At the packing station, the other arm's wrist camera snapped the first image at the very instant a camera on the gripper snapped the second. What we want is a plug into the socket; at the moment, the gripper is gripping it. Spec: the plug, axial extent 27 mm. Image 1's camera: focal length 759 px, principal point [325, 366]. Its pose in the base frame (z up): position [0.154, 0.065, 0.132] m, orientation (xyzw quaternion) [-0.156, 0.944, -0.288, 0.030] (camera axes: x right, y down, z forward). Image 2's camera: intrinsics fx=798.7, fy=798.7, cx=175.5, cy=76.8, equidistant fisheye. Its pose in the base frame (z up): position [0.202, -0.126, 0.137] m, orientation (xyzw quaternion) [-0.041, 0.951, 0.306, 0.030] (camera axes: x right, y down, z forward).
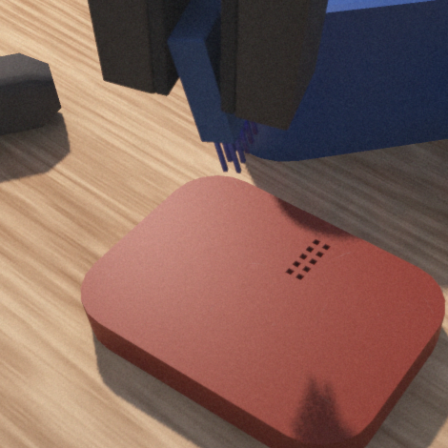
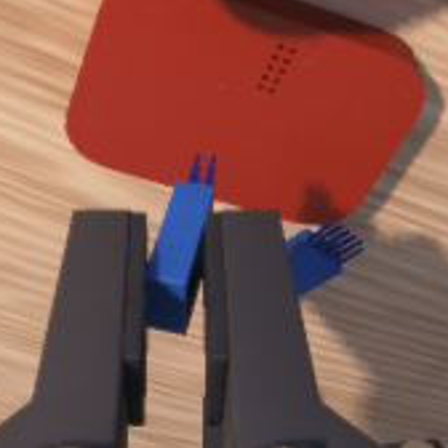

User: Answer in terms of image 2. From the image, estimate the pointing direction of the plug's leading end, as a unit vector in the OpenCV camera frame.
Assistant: [0.24, -0.61, 0.76]
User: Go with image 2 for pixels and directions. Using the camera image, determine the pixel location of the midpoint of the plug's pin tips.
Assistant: [205, 178]
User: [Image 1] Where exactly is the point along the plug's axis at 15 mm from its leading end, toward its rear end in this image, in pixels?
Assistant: [220, 81]
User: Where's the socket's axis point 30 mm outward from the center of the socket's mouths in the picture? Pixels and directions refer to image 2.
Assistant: [279, 174]
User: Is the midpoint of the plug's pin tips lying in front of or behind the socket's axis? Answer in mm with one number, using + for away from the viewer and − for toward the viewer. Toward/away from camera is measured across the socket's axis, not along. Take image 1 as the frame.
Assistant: 0.9
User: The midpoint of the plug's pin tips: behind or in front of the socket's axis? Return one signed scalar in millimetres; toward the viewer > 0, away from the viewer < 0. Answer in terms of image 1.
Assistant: -0.9
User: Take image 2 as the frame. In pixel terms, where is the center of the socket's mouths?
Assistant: [276, 70]
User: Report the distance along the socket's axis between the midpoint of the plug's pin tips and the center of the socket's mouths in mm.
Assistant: 28.6 mm
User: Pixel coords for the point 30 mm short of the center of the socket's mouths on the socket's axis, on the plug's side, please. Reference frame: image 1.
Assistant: [310, 147]
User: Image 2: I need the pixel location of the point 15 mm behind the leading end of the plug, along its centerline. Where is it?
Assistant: [185, 244]
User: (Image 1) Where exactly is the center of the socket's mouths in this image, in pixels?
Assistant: [308, 259]
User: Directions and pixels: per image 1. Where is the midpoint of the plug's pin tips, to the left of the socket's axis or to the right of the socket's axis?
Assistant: left
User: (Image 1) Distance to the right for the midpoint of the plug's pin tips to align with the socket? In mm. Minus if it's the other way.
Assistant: 12.6
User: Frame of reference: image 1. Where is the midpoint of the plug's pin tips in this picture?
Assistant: [241, 151]
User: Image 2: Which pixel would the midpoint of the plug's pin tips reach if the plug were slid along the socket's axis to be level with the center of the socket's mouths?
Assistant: [213, 79]
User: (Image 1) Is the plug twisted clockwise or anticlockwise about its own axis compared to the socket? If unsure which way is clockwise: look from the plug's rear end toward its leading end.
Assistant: anticlockwise
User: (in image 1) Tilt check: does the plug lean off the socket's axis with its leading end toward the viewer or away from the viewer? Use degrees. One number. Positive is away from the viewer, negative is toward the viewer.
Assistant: 0.1
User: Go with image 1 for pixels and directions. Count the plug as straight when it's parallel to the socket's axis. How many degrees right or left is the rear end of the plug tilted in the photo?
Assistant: 9.6° left.
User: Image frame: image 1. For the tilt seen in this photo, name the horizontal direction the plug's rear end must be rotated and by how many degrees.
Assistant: Right, 9.6°
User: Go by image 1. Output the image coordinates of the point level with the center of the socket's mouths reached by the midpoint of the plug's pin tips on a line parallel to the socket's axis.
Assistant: [249, 257]
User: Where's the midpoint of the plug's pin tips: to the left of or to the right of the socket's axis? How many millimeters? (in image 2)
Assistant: left, 12.4 mm
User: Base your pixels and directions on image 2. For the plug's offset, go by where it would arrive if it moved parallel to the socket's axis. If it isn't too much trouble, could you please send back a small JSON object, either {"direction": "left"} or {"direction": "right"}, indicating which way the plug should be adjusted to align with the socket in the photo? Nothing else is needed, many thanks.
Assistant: {"direction": "right"}
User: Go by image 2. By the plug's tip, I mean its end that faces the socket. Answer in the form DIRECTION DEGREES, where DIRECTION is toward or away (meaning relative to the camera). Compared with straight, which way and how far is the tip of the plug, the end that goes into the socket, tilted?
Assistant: toward 2.8
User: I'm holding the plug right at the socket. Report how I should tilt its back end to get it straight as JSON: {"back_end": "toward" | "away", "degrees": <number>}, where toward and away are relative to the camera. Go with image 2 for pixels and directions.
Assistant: {"back_end": "toward", "degrees": 2.8}
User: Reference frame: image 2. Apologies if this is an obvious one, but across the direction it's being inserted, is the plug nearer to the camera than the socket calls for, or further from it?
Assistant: further
